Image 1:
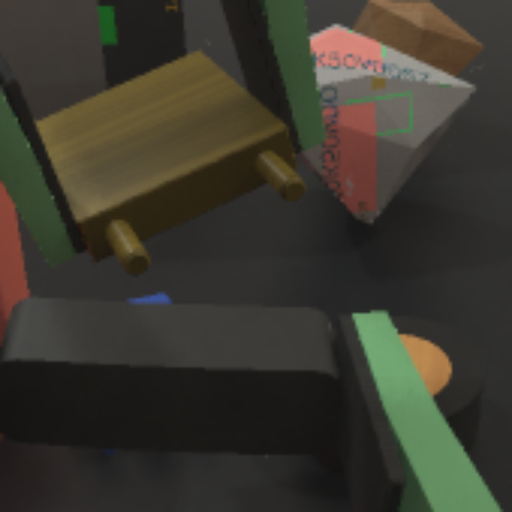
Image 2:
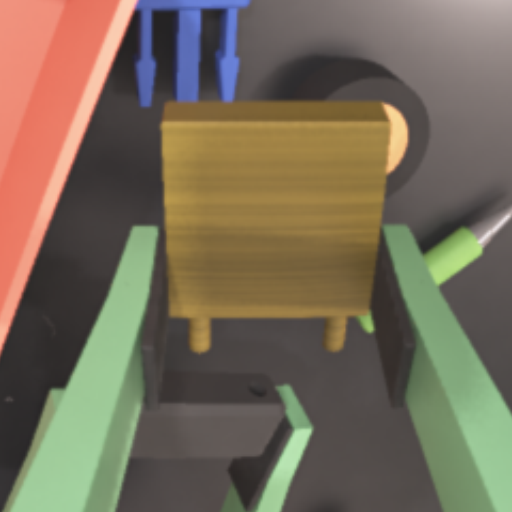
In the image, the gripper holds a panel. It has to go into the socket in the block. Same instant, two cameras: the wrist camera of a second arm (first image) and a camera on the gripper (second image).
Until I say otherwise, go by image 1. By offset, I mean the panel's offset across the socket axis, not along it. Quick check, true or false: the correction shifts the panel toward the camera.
False
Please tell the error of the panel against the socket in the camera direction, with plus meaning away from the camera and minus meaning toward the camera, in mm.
-7 mm
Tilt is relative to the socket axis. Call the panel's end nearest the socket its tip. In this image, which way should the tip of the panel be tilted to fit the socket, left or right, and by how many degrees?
Left, 20 degrees
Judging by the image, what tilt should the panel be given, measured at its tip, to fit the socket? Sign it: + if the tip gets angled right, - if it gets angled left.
-20°
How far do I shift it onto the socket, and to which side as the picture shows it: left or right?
6 mm to the left
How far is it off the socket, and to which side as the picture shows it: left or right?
6 mm to the right
